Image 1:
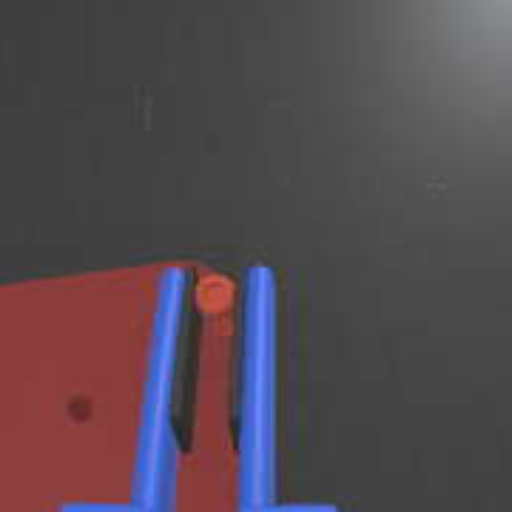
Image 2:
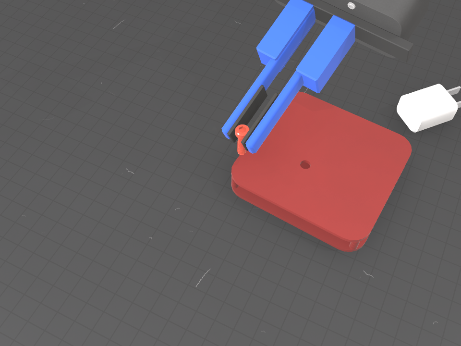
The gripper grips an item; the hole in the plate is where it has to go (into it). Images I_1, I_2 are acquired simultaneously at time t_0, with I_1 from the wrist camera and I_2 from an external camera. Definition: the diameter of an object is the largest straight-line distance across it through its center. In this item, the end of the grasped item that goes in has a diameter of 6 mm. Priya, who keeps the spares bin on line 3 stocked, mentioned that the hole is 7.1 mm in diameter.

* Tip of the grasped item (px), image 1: (226, 325)
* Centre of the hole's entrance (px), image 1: (79, 408)
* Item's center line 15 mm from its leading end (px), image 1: (219, 306)
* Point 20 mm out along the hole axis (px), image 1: (51, 394)
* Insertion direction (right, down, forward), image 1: [-0.01, 0.30, 0.95]
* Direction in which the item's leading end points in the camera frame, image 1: [-0.01, 0.30, 0.95]
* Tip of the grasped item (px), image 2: (241, 151)
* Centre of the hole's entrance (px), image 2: (305, 164)
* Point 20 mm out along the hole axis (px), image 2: (309, 146)
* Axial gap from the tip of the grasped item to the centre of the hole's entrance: 0.4 cm
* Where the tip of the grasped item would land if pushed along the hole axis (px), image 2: (241, 155)
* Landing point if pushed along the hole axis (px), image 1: (228, 330)

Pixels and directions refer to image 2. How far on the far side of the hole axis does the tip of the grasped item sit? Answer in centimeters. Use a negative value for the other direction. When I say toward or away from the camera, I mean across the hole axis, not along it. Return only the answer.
0.1

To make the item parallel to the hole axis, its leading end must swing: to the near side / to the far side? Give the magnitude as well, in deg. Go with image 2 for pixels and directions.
0 degrees

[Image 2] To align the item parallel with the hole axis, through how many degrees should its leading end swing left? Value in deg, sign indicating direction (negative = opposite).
0

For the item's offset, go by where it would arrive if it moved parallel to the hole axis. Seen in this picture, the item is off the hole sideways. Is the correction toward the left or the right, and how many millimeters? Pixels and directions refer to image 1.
Toward the left, 38 mm
